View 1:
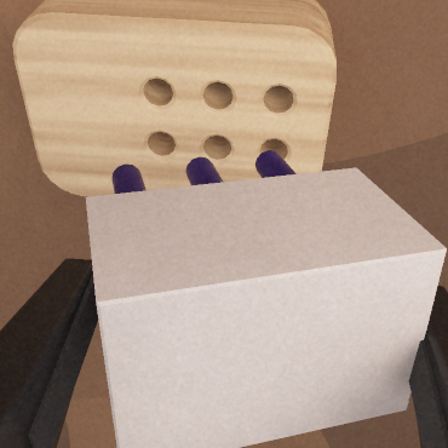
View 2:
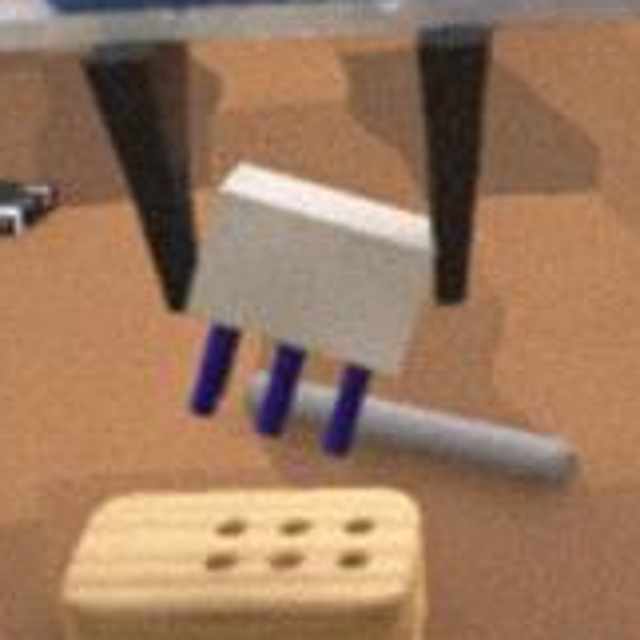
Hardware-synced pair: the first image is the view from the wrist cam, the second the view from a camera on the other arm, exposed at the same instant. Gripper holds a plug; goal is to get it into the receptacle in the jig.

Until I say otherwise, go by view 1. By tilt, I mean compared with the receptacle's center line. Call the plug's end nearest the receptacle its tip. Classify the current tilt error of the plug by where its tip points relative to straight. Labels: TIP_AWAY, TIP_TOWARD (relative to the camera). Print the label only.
TIP_AWAY

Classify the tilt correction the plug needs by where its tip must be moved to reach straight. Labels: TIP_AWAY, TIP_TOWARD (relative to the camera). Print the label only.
TIP_TOWARD

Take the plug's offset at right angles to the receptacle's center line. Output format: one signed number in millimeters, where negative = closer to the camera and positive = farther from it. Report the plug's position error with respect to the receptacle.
1

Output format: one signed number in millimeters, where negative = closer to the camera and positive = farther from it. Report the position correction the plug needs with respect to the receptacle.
-1

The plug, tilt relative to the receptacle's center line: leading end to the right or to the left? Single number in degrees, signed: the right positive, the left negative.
-17

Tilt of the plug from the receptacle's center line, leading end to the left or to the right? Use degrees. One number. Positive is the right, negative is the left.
-17
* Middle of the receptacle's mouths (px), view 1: (217, 124)
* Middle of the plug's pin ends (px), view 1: (200, 202)
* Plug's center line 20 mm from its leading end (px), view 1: (231, 266)
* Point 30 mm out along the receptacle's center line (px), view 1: (199, 217)
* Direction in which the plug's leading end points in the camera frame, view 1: [-0.26, -0.50, 0.83]
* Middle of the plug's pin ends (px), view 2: (272, 422)
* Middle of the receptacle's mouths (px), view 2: (289, 542)
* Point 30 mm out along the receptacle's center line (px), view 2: (273, 394)
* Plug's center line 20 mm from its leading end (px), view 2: (302, 316)
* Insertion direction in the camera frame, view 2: [0.04, 0.92, 0.40]
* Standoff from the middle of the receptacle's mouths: 2.5 cm
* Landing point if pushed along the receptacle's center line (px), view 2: (286, 545)
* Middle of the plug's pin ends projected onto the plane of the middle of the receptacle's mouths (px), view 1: (214, 127)

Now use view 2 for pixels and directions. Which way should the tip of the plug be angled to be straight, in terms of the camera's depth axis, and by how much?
Away from the camera, 7°

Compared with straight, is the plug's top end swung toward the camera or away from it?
The top end is swung away from the camera.
